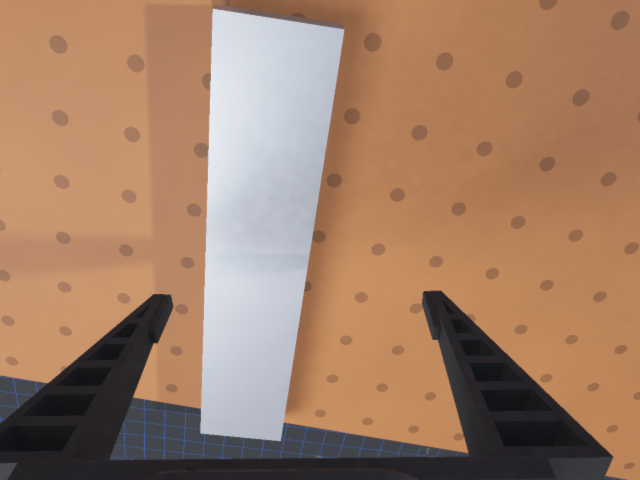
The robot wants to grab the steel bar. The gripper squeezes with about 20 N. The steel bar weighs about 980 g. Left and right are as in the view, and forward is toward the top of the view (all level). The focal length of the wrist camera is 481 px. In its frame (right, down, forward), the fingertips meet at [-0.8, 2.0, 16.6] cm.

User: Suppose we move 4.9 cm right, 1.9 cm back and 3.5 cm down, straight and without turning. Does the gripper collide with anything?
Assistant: Yes.

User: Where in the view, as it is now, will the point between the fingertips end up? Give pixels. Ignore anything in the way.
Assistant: [416, 285]

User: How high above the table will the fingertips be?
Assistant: 0.8 cm

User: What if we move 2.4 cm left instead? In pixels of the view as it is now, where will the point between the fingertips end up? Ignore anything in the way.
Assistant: [226, 299]

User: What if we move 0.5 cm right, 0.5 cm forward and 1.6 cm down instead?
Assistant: [311, 259]

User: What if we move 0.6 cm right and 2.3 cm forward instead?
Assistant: [314, 240]

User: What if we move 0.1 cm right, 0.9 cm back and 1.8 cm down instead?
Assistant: [302, 290]

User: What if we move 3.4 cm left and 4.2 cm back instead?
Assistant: [211, 386]

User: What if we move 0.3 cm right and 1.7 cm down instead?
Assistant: [307, 272]

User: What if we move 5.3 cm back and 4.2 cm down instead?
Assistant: [303, 336]
